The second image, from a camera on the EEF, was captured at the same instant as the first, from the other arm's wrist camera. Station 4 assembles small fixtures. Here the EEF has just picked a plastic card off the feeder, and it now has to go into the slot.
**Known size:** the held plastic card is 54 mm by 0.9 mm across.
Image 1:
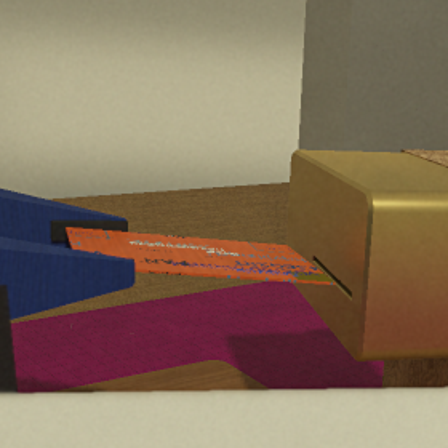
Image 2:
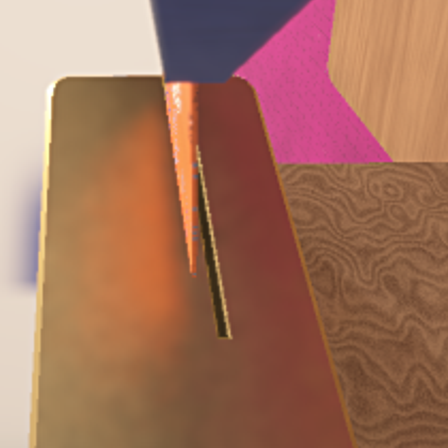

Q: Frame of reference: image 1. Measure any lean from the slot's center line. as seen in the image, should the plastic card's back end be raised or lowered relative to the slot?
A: it should be lowered.
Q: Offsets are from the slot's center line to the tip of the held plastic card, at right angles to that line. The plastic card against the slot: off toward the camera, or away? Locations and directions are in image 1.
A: toward the camera
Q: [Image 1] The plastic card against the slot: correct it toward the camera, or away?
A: away
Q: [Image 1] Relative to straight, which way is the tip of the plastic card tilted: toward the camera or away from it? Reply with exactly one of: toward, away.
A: away
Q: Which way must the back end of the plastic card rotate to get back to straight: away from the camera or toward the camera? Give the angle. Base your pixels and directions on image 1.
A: Away from the camera, 7°
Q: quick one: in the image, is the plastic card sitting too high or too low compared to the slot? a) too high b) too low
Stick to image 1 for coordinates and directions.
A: a
